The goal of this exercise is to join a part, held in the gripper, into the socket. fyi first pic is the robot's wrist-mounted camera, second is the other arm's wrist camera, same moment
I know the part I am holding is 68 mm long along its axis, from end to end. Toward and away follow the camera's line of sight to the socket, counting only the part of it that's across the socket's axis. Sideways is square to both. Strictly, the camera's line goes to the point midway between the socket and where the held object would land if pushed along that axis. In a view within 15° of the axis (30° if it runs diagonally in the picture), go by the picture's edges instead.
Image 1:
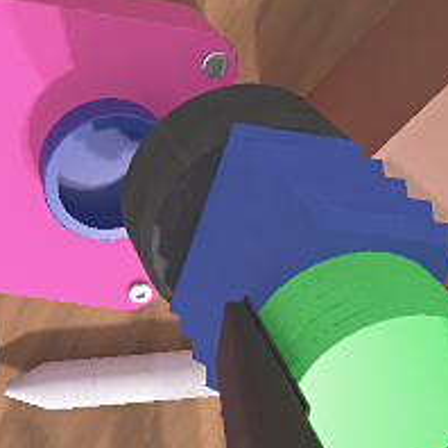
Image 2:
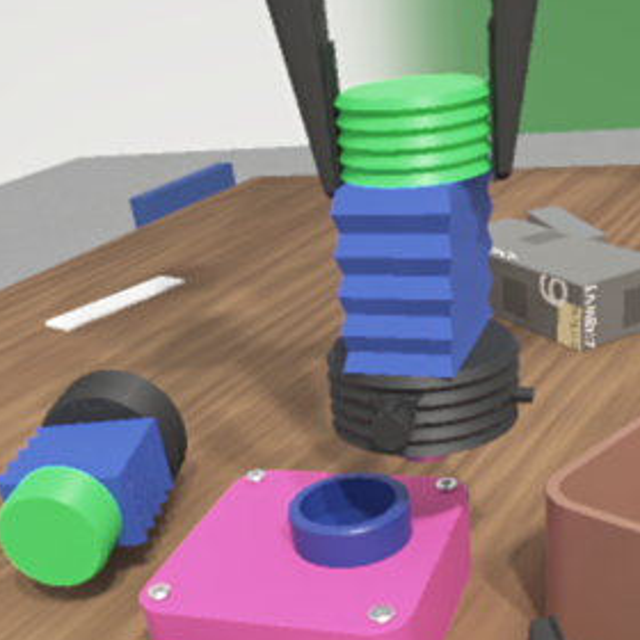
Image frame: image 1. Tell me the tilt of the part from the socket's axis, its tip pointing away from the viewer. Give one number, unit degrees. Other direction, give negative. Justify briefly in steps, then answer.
If it were straight, the part would be seen about 29° from end-on
It's seen about 31° from end-on
Its tail end leans 31 - 29 = 2° away from the viewer, so its tip points toward the viewer
Answer: -2
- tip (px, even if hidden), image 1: [214, 171]
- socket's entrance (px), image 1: [112, 180]
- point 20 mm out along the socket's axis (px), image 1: [131, 227]
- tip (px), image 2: [425, 449]
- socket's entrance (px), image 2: [347, 500]
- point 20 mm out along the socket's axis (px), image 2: [335, 415]
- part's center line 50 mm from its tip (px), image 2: [416, 199]
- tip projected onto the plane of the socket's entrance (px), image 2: [428, 485]
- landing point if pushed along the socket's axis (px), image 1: [202, 153]
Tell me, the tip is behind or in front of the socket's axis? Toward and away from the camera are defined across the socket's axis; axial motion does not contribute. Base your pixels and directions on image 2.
behind
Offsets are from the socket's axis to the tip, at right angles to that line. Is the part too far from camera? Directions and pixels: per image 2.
Yes
